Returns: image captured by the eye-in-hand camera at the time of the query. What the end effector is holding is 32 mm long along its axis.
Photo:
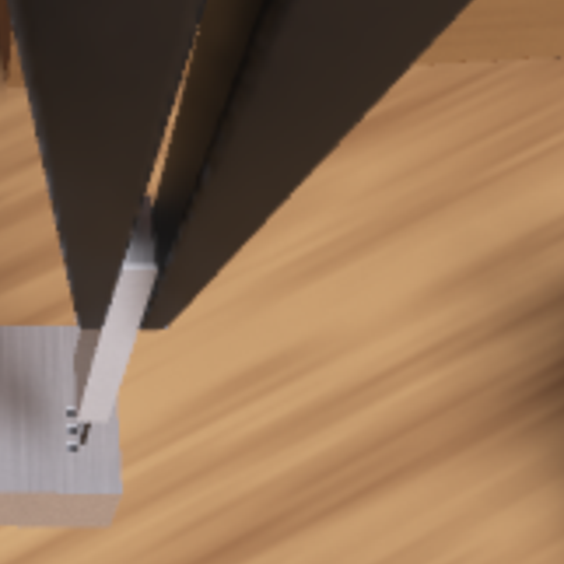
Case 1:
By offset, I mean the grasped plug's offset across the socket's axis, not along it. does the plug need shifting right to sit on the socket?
no
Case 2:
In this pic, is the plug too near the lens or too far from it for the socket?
Too near
